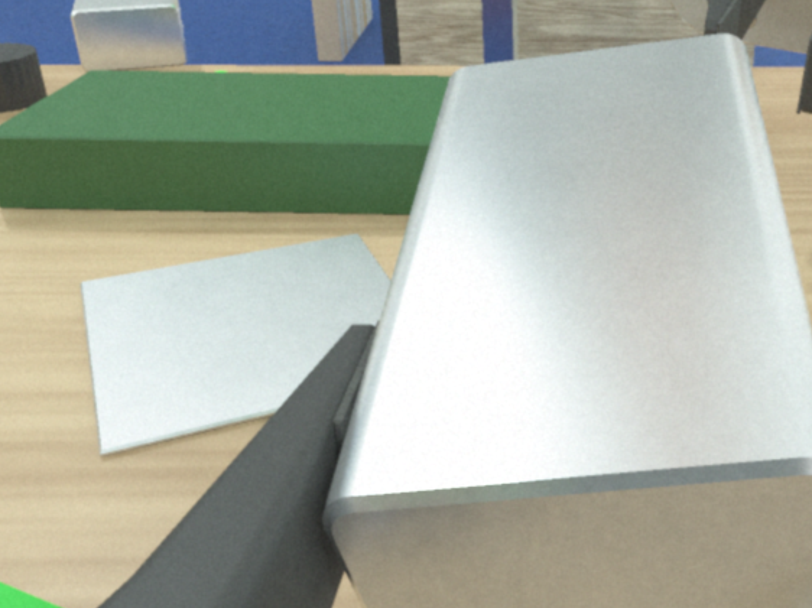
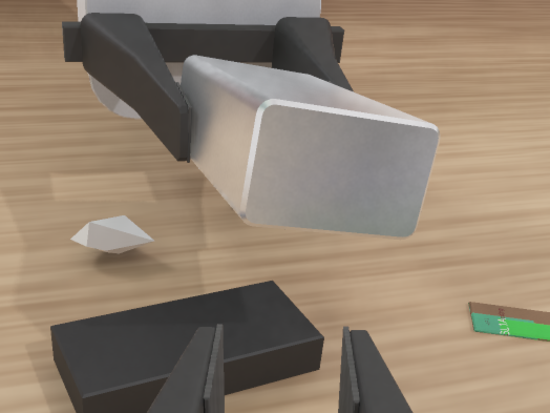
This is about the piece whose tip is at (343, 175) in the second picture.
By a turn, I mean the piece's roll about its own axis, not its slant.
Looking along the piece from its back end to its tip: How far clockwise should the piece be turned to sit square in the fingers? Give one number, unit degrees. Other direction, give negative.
9
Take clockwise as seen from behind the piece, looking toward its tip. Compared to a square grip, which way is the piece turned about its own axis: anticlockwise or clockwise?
anticlockwise
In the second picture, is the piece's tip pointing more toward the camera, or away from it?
toward
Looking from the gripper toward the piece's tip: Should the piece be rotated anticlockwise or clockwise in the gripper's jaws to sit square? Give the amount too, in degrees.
clockwise, 9 degrees
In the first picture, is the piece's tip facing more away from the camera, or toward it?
away
